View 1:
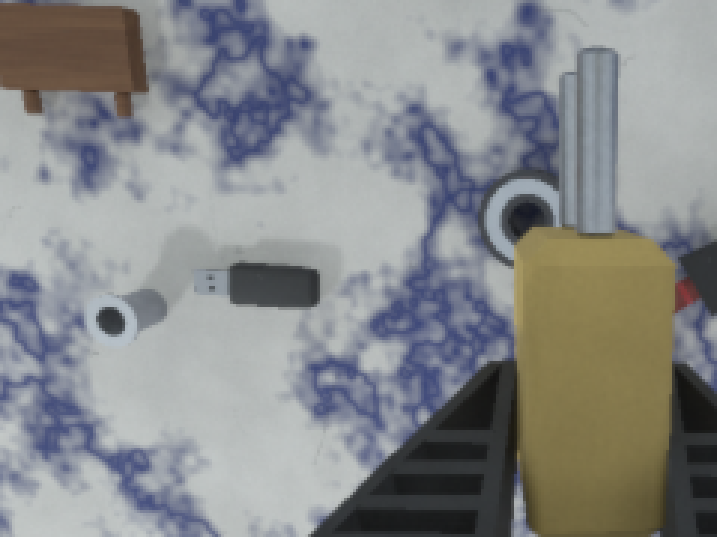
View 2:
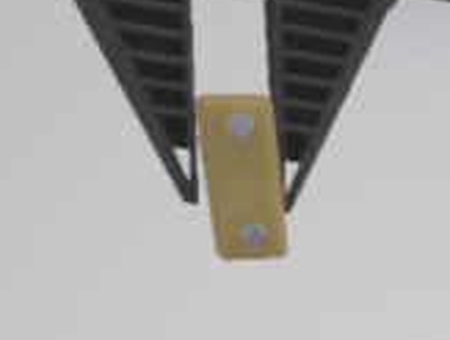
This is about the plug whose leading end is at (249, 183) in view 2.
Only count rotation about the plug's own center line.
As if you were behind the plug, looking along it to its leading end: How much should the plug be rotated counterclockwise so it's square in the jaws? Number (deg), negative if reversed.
+7
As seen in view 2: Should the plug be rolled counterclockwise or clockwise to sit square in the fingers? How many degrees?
7 degrees clockwise
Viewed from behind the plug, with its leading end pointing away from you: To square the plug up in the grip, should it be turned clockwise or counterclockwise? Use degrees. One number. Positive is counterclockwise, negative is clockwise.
+7
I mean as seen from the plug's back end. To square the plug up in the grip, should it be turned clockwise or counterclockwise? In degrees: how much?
7 degrees counterclockwise
